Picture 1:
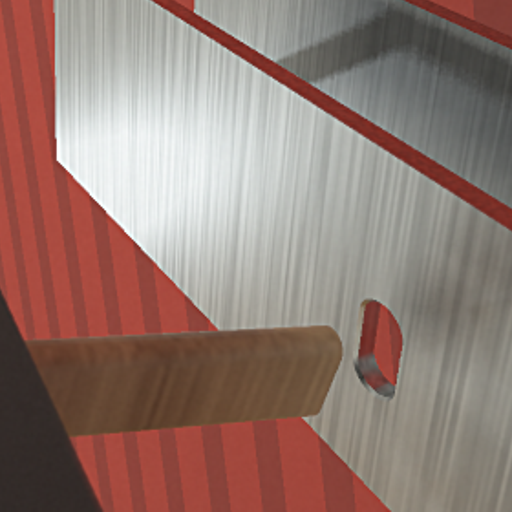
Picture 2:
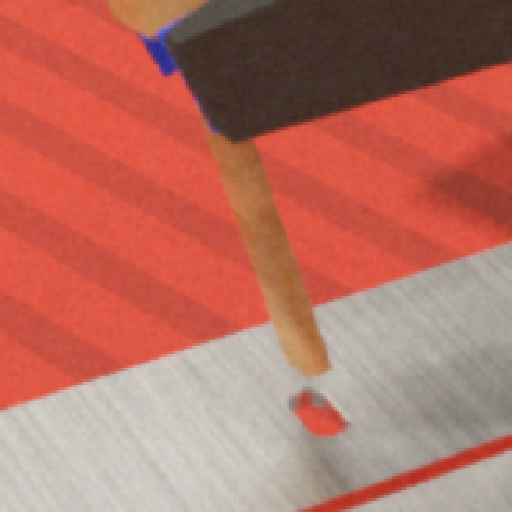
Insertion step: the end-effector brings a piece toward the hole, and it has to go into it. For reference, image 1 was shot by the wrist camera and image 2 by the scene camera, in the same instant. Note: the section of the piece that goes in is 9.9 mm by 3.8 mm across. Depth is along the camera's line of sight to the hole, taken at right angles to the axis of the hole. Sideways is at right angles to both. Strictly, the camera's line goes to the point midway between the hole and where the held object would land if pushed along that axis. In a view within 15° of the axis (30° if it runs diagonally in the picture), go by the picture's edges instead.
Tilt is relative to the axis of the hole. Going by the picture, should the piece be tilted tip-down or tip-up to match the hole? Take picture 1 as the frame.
tip-up
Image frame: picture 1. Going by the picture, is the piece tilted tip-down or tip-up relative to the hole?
tip-down
